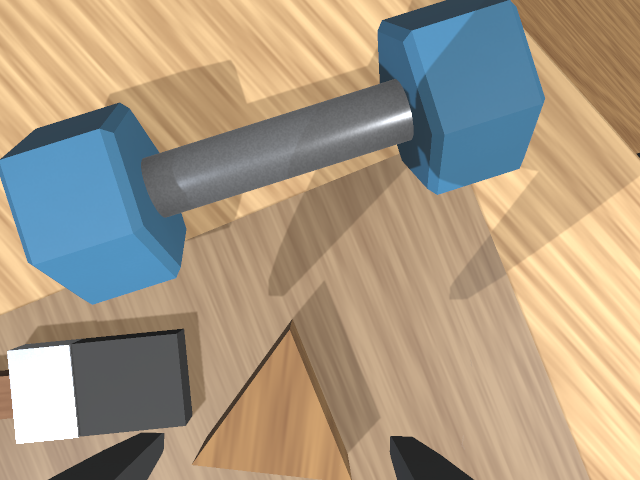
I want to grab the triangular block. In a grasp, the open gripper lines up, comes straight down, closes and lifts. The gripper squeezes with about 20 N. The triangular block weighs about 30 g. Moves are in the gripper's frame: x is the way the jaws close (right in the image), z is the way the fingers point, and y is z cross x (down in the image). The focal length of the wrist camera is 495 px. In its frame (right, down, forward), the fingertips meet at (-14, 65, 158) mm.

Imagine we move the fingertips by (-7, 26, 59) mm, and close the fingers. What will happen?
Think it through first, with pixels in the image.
Open fingertips: (188, 444) and (352, 446)
Their height above the table: 5 mm
Way in: clear.
The fingers overlap it by 22 mm from their tips.
Width at the pads: 62 mm
Once gripped, the pads press on it about 10° from head-on.
Weight: about 30 g
Center of mass: (280, 413), 19 mm horizontally from the middle of where it's gripped
The pads can hold that.
Answer: It's held firmly, and lifts cleanly.

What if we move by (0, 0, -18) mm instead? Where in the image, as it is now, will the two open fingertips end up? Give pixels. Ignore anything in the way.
(144, 467) and (400, 471)

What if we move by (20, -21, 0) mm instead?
(229, 376) and (454, 380)

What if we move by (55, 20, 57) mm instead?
(330, 435) and (494, 437)

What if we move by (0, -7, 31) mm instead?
(189, 390) and (377, 393)

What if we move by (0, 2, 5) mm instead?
(169, 439) and (387, 443)

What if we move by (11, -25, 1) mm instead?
(200, 361) and (424, 365)

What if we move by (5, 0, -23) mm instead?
(157, 475) and (420, 478)
